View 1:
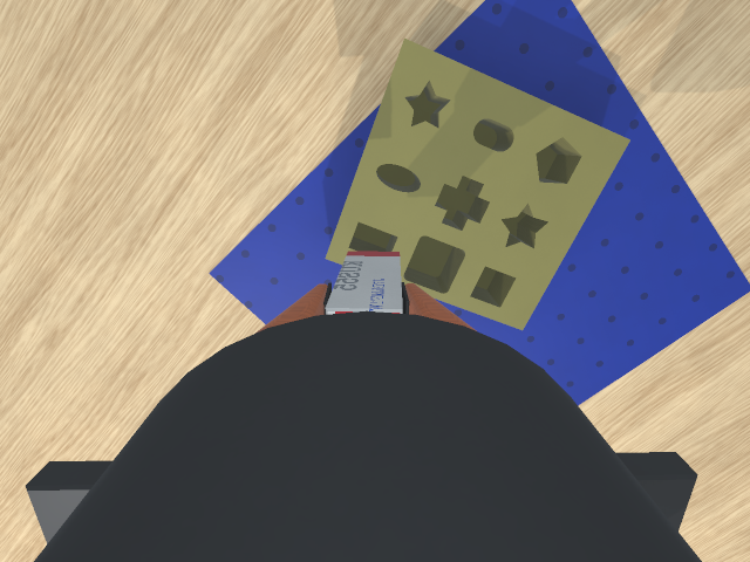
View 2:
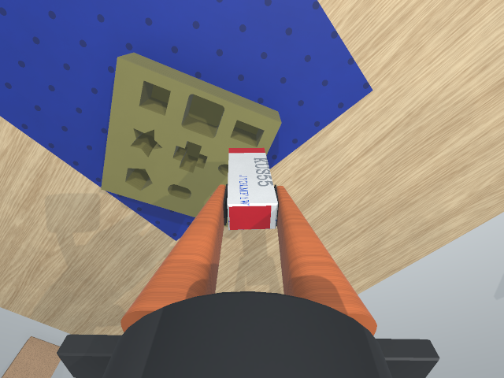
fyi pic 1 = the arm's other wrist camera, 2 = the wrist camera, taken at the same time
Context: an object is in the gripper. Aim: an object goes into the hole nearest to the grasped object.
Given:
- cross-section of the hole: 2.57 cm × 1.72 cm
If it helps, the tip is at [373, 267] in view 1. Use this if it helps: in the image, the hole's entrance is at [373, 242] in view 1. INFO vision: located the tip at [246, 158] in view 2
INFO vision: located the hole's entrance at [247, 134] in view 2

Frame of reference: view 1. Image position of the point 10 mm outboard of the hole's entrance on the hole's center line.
[373, 246]
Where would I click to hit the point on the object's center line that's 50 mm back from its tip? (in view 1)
[367, 307]
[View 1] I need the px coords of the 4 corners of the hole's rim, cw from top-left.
[358, 221], [398, 236], [387, 262], [348, 247]
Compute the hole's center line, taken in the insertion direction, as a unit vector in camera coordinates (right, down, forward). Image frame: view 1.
[-0.01, -0.34, 0.94]
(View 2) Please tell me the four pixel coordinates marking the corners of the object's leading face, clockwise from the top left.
[230, 148], [262, 148], [262, 167], [230, 167]
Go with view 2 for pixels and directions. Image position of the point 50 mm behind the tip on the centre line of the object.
[250, 195]
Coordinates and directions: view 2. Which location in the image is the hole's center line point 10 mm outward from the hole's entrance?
[247, 138]
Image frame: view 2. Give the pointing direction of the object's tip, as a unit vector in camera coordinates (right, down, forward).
[-0.06, -0.53, 0.85]
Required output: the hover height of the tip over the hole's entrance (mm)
49 mm
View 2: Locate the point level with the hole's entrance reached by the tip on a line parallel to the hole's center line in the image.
[247, 133]
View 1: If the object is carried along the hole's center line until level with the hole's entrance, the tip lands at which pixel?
[373, 242]
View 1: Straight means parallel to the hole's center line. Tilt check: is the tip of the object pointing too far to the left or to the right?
right
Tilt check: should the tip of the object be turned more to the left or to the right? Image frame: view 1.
left
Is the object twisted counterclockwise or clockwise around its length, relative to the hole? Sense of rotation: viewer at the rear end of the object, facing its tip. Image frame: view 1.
Counterclockwise
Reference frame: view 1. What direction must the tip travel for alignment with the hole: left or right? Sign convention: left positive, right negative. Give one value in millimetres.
0
